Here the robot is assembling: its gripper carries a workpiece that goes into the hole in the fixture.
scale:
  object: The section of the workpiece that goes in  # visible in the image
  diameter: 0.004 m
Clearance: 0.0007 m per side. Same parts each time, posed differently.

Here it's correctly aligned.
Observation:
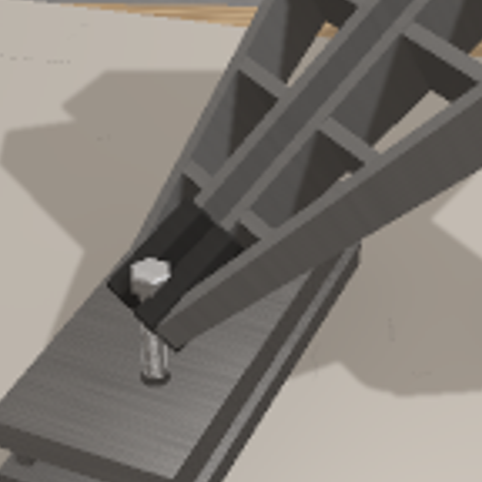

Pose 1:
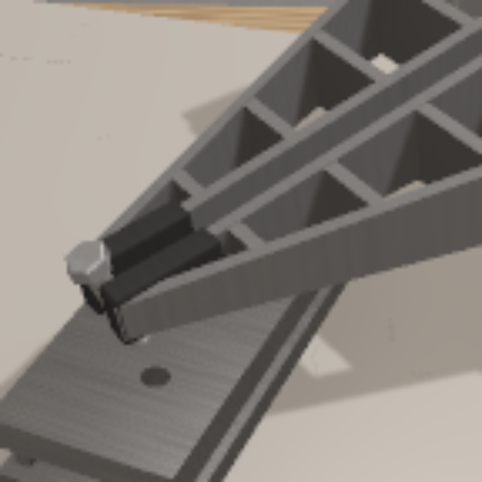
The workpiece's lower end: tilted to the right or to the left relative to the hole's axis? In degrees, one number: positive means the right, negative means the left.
21

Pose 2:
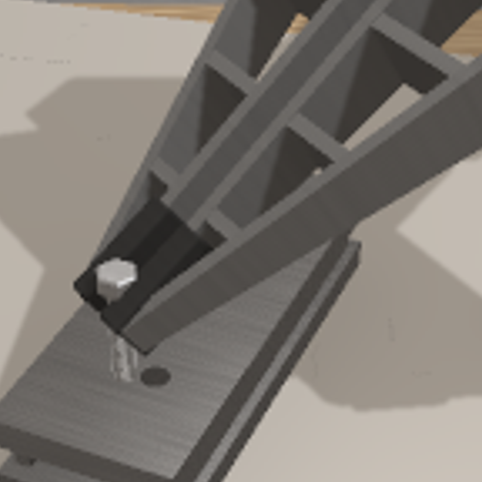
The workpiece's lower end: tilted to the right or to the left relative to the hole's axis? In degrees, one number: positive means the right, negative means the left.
1

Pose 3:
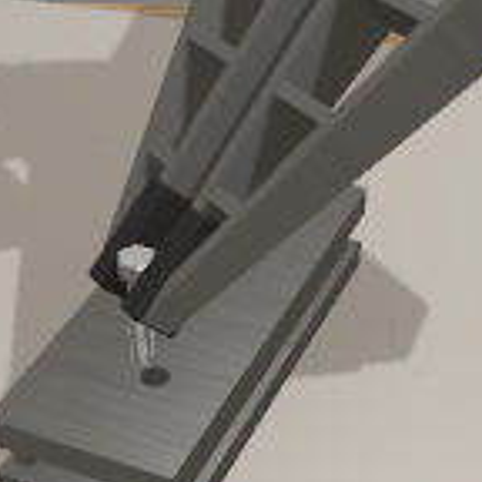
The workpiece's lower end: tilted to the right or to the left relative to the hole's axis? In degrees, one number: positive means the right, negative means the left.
0

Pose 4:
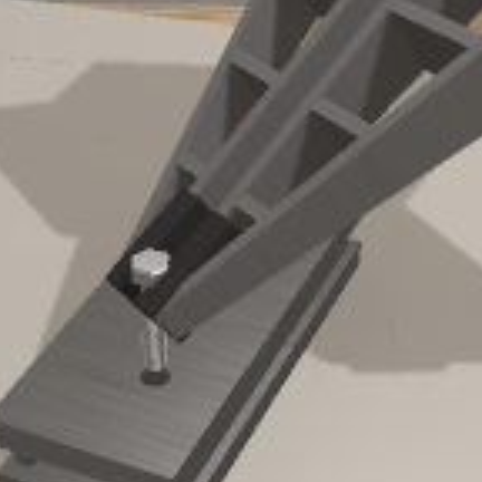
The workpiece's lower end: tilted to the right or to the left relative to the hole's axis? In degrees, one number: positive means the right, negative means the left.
0

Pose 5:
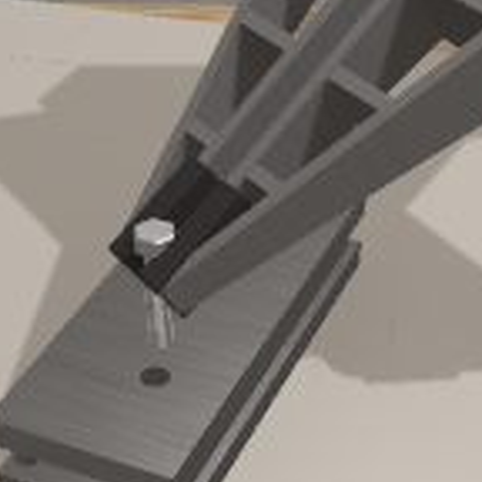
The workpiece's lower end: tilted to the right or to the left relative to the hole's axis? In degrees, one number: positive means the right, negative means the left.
1

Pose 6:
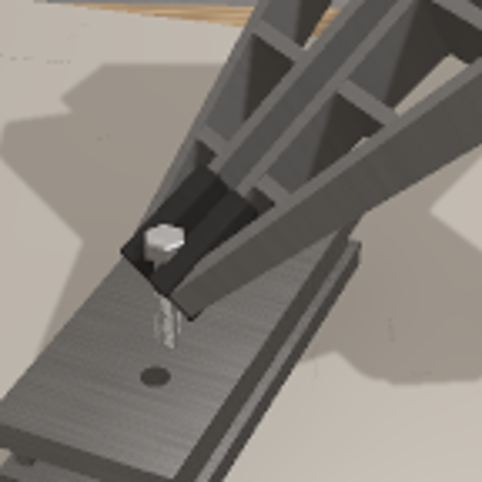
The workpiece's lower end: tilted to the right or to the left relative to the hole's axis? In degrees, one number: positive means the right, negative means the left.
0

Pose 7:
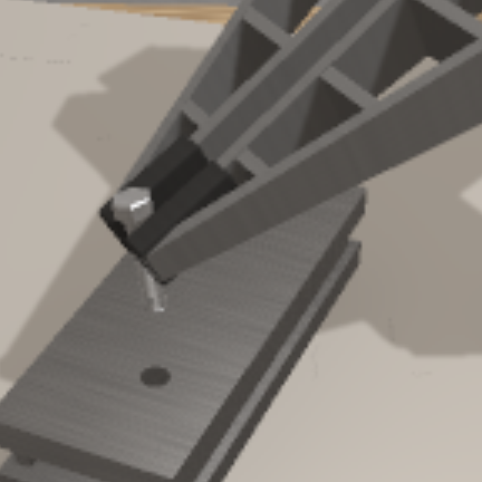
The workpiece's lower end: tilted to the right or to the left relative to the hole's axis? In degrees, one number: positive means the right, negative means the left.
9
